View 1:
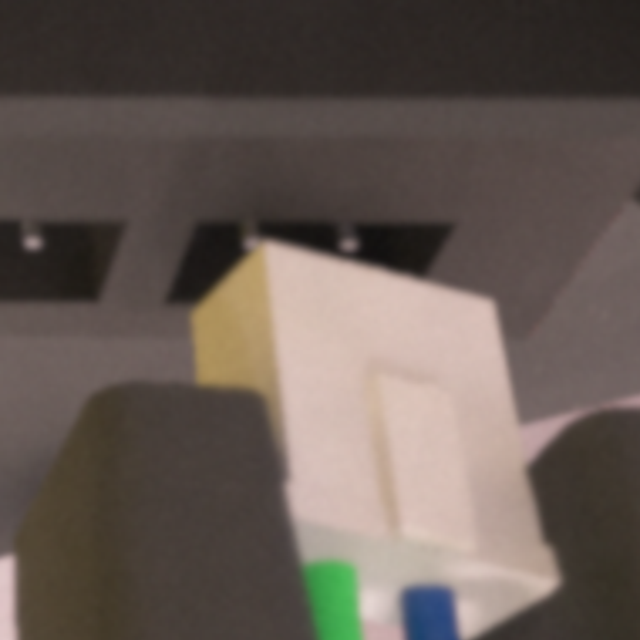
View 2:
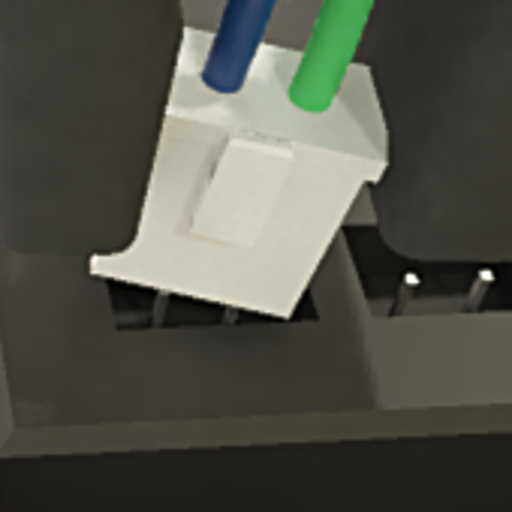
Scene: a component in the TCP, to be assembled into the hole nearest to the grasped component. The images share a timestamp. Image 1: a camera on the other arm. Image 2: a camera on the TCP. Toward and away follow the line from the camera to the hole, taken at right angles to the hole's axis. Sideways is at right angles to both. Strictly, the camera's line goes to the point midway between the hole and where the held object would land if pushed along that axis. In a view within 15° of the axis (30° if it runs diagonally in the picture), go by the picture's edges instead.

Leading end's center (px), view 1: (338, 303)
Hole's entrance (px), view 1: (305, 264)
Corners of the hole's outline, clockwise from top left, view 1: (196, 220), (458, 222), (408, 305), (162, 304)
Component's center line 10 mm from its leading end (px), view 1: (358, 446)
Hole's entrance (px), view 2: (205, 277)
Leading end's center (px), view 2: (191, 254)
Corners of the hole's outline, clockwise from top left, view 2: (96, 237), (289, 227), (319, 320), (116, 330)
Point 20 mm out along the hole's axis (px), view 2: (258, 103)
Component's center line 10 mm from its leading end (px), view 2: (229, 170)
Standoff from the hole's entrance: 2.7 mm
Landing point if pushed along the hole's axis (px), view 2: (185, 275)
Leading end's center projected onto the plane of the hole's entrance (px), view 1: (328, 267)
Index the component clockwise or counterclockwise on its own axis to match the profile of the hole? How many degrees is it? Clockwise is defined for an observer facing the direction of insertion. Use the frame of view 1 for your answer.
Counterclockwise, 16 degrees
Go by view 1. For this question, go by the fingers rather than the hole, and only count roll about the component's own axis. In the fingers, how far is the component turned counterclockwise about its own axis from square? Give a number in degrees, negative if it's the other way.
-11
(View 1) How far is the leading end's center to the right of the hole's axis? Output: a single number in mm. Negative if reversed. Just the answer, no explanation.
1.3
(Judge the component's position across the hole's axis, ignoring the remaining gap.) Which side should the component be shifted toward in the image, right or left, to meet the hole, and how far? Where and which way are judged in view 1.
Left, 1.3 mm
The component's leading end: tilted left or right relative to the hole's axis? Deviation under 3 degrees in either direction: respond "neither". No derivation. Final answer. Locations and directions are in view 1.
Right
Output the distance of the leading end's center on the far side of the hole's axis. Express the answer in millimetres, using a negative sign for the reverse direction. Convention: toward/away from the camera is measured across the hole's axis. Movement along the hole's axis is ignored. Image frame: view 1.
0.9
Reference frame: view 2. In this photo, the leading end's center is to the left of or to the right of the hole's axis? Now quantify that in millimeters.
Left, 1.5 mm
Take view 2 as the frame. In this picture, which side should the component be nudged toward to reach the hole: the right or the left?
It should be nudged toward the right.
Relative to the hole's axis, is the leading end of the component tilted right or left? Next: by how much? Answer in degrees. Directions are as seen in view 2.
Left, 5 degrees
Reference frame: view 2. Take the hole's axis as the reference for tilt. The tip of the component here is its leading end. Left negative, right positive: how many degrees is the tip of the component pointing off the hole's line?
-5°
